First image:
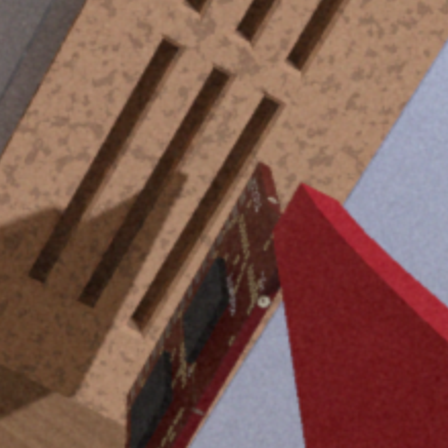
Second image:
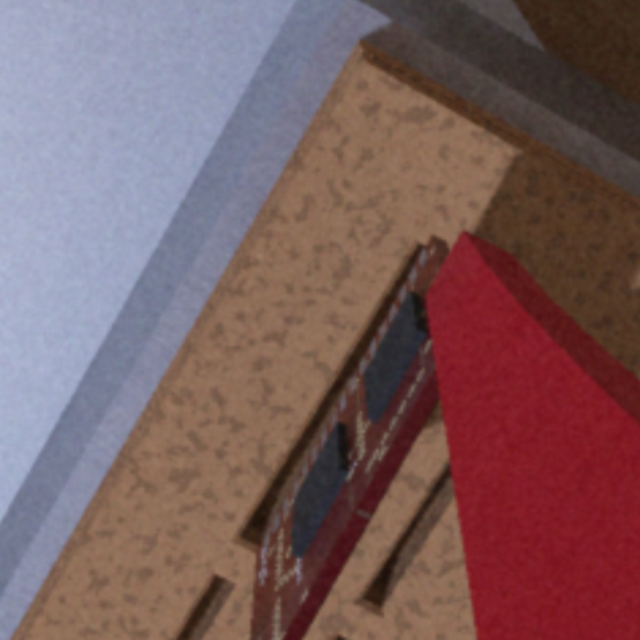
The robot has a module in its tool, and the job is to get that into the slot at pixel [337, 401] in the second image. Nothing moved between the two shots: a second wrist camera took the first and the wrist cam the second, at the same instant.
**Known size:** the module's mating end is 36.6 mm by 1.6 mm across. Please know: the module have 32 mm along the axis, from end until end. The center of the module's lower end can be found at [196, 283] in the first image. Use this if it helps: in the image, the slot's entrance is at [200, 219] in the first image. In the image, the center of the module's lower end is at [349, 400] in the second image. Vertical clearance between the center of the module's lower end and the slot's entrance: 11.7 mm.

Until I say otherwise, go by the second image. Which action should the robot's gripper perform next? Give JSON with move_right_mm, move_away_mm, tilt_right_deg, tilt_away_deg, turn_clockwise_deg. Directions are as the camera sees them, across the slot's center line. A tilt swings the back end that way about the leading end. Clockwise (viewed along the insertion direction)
{"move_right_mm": -1.2, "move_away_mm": 4.7, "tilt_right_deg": 1, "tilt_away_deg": 3, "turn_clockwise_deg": 2}
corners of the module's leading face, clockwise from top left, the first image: [259, 160], [270, 166], [137, 399], [126, 394]
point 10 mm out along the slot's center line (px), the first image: [202, 243]
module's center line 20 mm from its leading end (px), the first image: [201, 353]
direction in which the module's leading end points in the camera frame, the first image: [-0.06, -0.40, 0.92]
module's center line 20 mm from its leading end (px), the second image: [353, 475]
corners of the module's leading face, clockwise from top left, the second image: [431, 233], [446, 240], [270, 559], [256, 552]
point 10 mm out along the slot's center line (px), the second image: [339, 439]
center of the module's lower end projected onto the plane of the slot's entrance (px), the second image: [345, 357]
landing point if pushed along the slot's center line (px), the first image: [194, 253]
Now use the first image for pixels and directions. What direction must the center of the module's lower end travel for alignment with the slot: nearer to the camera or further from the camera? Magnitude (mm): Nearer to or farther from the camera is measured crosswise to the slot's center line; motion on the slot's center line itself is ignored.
4.8 mm nearer
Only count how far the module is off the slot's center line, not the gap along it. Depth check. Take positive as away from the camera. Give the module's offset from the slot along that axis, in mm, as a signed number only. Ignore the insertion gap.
+4.8
